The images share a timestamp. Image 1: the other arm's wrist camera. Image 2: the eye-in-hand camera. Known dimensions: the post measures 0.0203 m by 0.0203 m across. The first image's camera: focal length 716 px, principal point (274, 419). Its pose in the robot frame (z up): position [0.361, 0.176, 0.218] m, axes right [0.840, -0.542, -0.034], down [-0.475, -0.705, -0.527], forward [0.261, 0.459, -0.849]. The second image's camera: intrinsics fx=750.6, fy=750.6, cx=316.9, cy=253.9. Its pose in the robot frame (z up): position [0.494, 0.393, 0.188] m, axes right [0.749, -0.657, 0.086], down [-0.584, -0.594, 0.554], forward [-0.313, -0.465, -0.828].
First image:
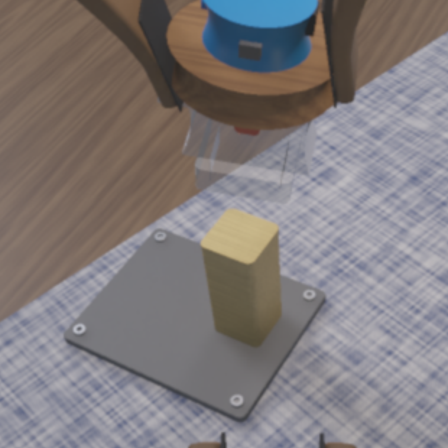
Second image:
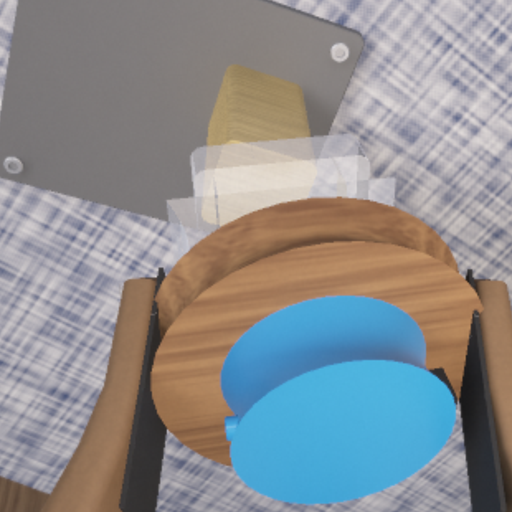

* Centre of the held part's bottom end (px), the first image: (249, 164)
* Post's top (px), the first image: (239, 235)
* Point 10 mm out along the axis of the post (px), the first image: (237, 212)
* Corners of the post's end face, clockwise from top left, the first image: (229, 206), (281, 225), (250, 265), (197, 244)
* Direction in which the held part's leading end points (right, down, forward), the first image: [-0.08, 0.48, 0.87]
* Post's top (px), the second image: (258, 193)
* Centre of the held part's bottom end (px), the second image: (277, 211)
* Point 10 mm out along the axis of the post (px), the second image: (259, 217)
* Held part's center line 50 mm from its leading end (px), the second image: (340, 418)
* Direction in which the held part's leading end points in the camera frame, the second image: [-0.20, -0.57, 0.79]
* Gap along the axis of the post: 22.0 mm
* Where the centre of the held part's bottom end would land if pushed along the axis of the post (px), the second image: (273, 157)
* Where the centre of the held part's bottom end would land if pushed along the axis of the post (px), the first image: (253, 218)

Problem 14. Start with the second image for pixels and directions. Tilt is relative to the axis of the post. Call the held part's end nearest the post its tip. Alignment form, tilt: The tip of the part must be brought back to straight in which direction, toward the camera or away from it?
The tip must be brought back 2° away from the camera.

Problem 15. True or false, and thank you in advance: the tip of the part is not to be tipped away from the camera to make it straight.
False

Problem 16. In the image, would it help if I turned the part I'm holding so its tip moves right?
Yes

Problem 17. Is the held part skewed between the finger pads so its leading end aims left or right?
Left

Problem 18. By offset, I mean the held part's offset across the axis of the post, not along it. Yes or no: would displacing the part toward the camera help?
No

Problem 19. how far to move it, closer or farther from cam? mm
farther, 8.3 mm

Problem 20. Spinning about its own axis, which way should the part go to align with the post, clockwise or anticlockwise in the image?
It should go clockwise.

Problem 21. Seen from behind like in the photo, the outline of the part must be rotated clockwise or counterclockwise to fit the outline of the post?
clockwise
